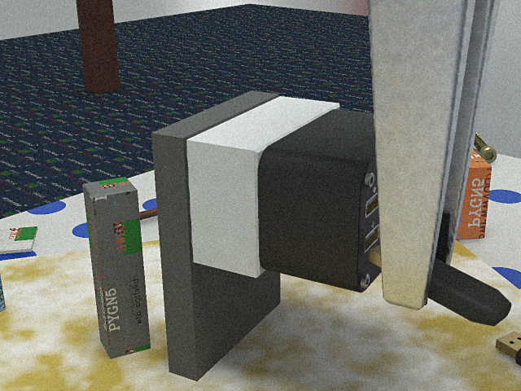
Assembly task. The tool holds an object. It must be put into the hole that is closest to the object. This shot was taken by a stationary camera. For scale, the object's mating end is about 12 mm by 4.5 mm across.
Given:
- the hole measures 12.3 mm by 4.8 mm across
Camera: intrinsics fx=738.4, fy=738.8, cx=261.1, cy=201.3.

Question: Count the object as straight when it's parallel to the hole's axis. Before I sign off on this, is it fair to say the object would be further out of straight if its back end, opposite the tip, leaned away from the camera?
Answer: No
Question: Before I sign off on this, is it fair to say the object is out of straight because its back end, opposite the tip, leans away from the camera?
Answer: No
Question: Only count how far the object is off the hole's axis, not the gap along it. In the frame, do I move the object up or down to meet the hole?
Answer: up
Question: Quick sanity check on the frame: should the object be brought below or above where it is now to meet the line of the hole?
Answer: Above
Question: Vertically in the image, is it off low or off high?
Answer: Low
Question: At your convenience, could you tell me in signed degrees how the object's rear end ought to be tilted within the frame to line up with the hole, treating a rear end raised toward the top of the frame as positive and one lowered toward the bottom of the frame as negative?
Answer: +14°
